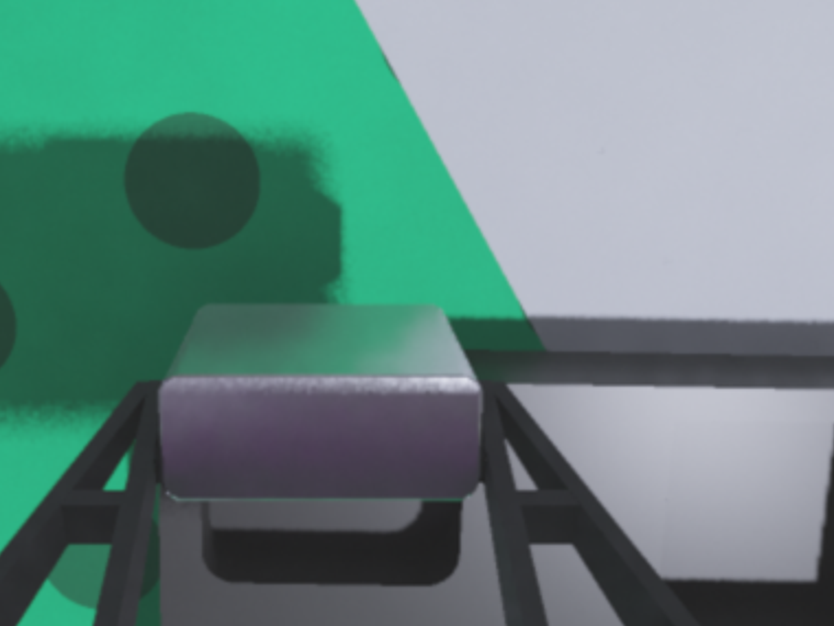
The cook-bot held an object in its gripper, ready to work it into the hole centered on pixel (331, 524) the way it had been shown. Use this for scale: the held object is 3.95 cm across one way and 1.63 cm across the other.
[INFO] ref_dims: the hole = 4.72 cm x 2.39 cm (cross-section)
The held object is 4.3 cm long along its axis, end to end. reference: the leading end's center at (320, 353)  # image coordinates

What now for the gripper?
Shift the object 36.1 mm away from the camera. Then slide it straight in.
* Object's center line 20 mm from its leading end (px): (320, 388)
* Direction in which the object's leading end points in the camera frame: [0.00, -0.23, 0.97]
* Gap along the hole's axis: 16.5 mm
